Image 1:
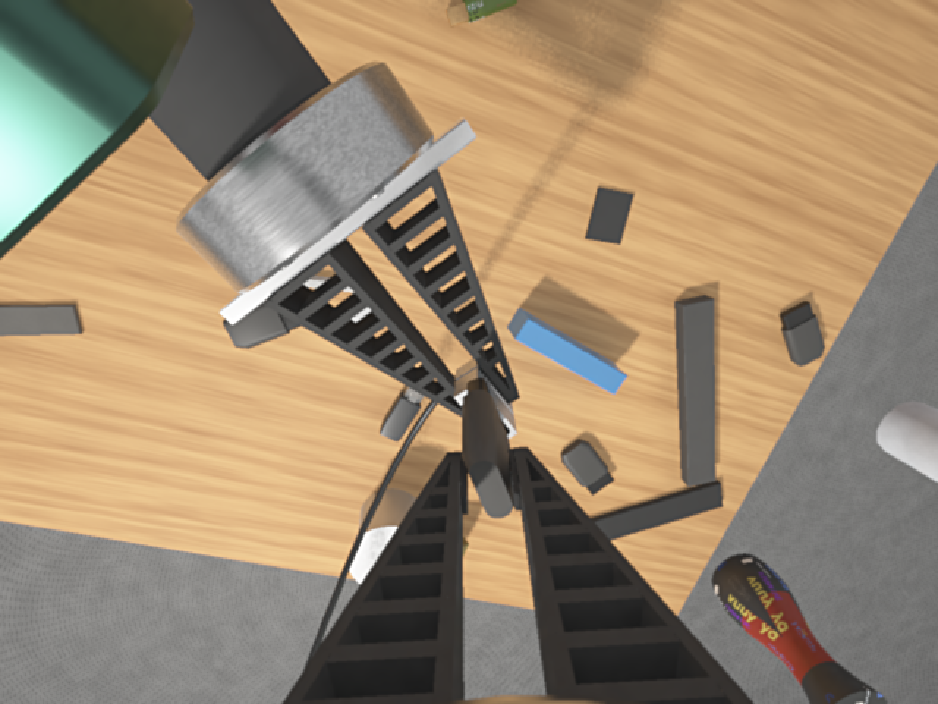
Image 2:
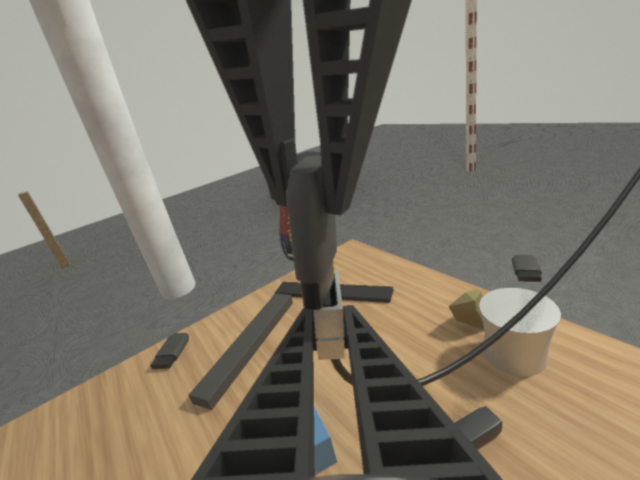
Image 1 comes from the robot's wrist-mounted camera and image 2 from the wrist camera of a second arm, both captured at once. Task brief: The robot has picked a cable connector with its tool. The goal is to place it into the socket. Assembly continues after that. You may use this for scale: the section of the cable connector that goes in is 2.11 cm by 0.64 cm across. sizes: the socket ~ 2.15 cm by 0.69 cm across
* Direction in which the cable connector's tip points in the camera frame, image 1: [-0.01, -0.39, 0.92]
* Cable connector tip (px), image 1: [484, 405]
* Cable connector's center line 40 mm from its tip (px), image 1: [490, 479]
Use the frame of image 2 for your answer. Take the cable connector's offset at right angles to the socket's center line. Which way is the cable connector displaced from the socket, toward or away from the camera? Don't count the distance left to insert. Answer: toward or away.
toward
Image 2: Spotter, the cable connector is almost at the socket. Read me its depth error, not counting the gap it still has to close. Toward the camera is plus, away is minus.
+5 mm
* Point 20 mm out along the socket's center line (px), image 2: [323, 239]
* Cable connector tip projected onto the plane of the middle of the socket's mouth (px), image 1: [484, 402]
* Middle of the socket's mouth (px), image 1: [486, 415]
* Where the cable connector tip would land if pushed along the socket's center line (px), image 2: [320, 296]
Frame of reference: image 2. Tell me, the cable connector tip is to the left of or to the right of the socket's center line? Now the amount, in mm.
Left, 3 mm
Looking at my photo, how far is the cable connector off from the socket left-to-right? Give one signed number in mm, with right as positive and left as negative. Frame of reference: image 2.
-3 mm
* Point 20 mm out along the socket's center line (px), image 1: [489, 448]
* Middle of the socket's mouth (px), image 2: [326, 288]
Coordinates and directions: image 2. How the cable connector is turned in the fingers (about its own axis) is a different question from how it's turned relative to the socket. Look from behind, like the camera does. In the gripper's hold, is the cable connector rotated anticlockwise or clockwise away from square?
It's rotated anticlockwise by 15.5 degrees.
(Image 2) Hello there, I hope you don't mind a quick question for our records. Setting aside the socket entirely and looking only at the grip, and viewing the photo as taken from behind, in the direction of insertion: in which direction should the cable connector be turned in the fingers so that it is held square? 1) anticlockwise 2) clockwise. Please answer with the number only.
2
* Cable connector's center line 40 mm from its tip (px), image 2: [310, 179]
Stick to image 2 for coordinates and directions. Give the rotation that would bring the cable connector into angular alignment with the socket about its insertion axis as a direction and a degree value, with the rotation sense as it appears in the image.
anticlockwise 15.6 deg
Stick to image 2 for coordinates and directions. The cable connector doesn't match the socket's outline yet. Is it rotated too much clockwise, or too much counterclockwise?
It's rotated too much clockwise.
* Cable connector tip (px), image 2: [319, 291]
